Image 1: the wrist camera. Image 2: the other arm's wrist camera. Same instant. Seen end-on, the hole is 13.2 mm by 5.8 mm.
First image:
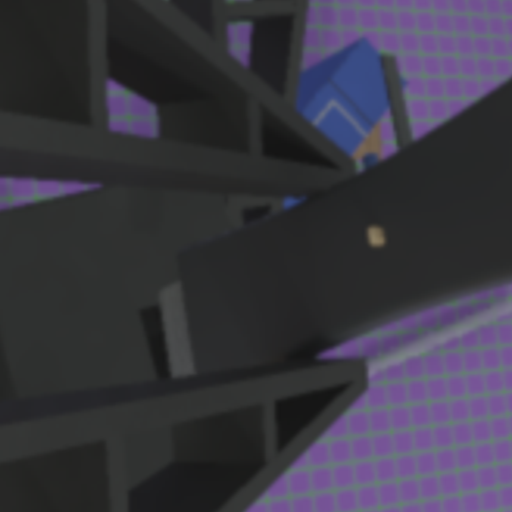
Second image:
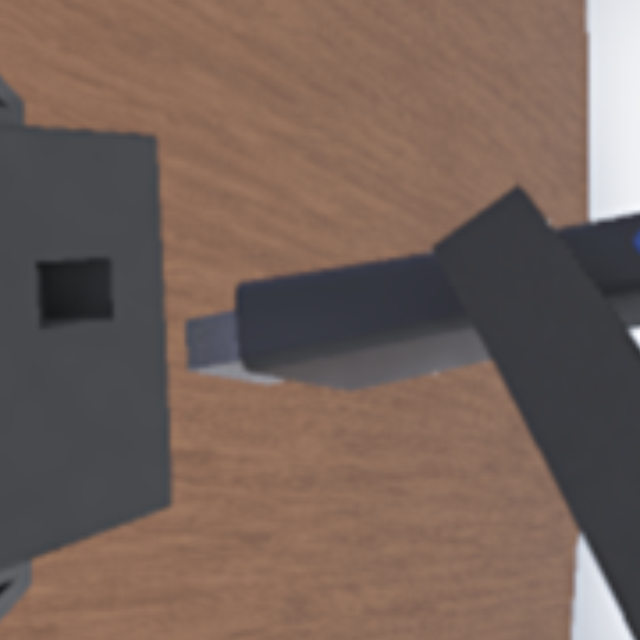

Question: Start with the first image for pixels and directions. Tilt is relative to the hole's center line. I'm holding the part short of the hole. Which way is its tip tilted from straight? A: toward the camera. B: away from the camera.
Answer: A
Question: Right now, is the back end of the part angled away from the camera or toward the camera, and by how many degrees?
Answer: Away from the camera, 8.5 degrees
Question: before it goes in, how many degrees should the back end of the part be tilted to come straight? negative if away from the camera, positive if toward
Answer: +8.5°
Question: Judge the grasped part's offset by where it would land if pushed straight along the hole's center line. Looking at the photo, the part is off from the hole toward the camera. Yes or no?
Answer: Yes
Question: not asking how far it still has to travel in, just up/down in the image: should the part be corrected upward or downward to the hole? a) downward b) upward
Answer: a
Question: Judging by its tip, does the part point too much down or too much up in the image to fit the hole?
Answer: down
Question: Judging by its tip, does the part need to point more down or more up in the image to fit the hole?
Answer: up
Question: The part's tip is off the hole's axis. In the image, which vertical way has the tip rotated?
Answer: Down
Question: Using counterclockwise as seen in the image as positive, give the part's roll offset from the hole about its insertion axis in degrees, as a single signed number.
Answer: -11.9
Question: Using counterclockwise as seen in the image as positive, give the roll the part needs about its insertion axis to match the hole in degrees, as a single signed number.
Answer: 11.9
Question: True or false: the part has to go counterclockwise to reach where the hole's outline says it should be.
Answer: True.
